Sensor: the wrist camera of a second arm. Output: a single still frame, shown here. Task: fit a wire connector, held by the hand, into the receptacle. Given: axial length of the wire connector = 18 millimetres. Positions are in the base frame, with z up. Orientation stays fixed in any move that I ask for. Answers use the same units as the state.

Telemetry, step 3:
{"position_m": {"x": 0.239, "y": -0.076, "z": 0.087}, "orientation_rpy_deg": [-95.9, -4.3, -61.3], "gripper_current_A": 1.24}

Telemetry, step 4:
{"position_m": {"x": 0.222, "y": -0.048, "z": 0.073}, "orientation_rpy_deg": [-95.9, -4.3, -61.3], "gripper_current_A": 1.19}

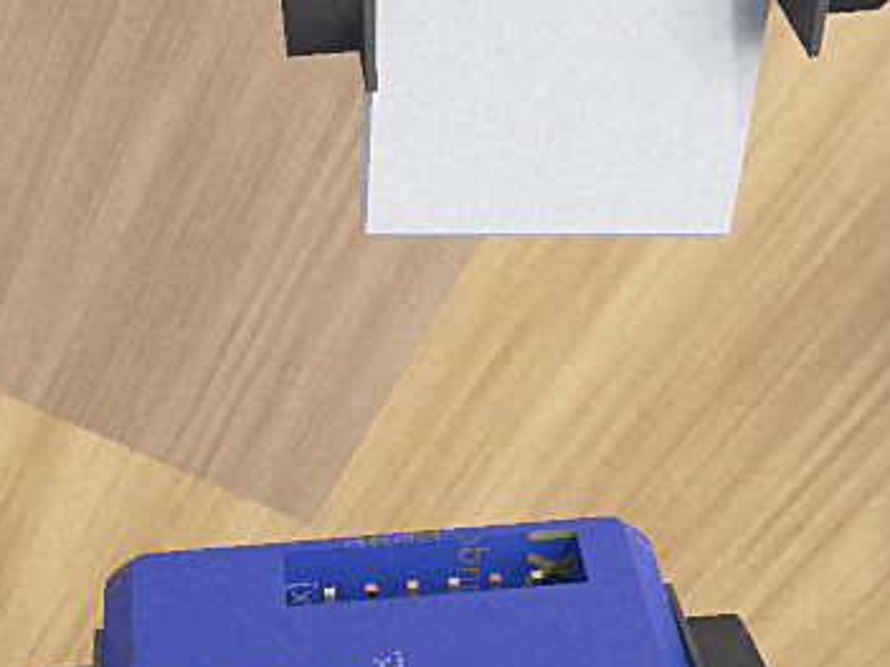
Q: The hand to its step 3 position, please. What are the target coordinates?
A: {"x": 0.239, "y": -0.076, "z": 0.087}
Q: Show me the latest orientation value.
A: [-95.9, -4.3, -61.3]
